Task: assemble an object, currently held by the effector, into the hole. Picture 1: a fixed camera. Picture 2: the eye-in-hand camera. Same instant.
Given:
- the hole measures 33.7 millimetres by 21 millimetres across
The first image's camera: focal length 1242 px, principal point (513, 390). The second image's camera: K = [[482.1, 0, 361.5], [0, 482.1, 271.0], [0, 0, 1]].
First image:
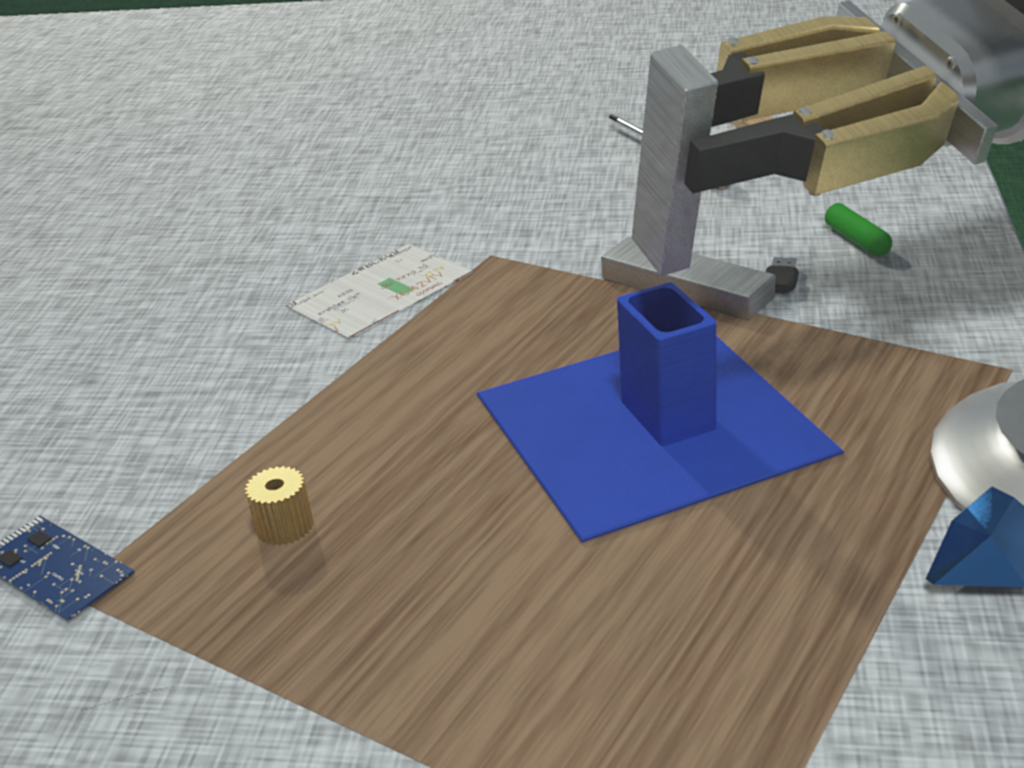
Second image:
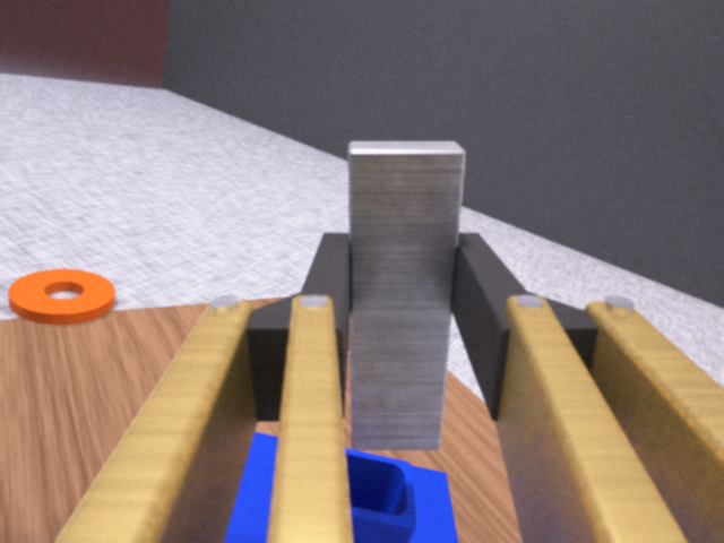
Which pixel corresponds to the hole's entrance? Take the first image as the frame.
(665, 309)
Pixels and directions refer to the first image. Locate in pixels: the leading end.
(660, 253)
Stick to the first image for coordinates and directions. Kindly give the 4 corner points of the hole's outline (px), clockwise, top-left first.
(624, 298), (668, 285), (708, 320), (661, 334)
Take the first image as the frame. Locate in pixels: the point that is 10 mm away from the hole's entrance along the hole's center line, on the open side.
(664, 288)
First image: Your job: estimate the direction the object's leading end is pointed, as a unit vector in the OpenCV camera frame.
[-0.01, 0.68, 0.74]
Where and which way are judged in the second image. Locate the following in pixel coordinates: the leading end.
(394, 435)
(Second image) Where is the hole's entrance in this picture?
(356, 480)
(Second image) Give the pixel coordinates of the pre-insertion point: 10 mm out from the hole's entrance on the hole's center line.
(364, 457)
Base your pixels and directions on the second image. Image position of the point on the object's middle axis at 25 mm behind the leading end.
(397, 367)
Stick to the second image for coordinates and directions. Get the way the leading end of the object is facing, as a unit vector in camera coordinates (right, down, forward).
[0.00, 0.91, 0.40]
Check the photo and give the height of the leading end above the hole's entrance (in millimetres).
22.8
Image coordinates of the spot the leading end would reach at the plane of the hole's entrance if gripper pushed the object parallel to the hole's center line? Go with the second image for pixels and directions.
(375, 487)
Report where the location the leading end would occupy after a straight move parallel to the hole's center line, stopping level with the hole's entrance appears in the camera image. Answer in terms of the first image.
(661, 301)
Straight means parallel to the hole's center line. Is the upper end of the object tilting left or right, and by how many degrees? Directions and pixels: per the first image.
Right, 6.7 degrees
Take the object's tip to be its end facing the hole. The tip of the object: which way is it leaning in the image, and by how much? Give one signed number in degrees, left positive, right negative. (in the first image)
6.7°
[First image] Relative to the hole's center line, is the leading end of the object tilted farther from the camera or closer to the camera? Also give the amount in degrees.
13.0 degrees farther
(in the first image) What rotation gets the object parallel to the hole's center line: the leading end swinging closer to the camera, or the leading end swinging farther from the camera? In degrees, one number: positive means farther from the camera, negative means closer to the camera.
-13.0
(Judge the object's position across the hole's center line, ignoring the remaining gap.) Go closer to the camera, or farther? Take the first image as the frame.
Closer.
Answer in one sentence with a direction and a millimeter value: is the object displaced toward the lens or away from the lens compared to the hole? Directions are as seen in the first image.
It is displaced 6.2 mm away from the lens.
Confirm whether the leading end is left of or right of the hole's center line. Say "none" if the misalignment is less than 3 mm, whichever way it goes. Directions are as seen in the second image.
right
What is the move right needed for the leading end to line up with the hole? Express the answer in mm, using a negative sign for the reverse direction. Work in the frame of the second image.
-6.4
